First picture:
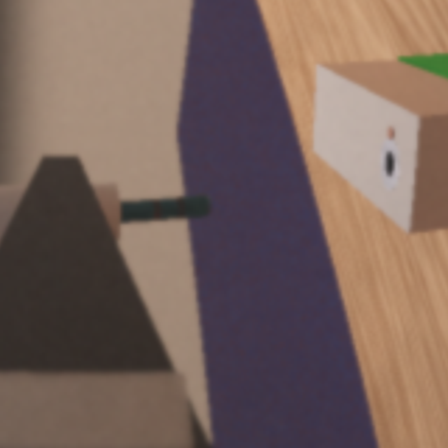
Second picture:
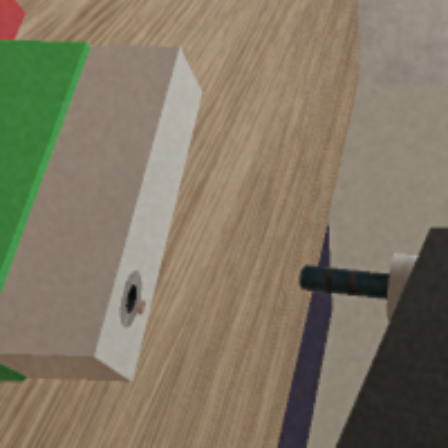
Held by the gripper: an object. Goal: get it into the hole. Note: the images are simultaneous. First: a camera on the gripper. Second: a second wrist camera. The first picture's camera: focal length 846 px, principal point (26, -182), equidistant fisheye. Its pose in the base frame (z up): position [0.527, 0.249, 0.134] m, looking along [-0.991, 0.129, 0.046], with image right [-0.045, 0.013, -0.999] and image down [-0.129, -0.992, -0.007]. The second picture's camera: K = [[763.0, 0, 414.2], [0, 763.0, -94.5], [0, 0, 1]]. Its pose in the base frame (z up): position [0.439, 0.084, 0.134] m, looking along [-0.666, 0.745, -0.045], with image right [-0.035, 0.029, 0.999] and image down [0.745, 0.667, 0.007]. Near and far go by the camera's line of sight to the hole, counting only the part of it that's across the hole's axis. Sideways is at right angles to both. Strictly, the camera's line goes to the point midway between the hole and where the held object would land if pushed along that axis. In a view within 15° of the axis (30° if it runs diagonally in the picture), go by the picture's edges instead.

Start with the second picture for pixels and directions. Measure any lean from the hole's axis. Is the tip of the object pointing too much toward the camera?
No
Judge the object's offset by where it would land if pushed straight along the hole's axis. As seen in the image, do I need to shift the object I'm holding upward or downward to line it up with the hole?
downward
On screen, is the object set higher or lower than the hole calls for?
higher
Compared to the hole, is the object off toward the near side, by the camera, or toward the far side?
Toward the near side, 4.7 mm.
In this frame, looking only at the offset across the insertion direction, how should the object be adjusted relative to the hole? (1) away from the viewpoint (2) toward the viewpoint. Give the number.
1
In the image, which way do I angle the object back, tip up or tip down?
Tip down
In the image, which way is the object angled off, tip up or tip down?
Tip up
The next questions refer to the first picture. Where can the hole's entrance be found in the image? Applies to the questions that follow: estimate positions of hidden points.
(389, 163)
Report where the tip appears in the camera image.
(209, 205)
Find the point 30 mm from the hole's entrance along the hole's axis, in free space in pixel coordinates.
(196, 175)
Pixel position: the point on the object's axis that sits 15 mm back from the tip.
(109, 212)
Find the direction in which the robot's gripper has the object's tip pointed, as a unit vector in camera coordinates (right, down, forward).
[1.00, -0.01, 0.04]
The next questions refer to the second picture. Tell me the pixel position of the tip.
(301, 276)
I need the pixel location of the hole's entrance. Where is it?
(131, 298)
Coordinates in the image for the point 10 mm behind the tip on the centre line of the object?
(365, 284)
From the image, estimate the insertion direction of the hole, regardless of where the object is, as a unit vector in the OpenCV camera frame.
[-1.00, -0.01, 0.05]
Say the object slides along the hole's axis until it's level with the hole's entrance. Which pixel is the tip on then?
(124, 271)
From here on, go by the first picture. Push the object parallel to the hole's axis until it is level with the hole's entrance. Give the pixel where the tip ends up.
(381, 193)
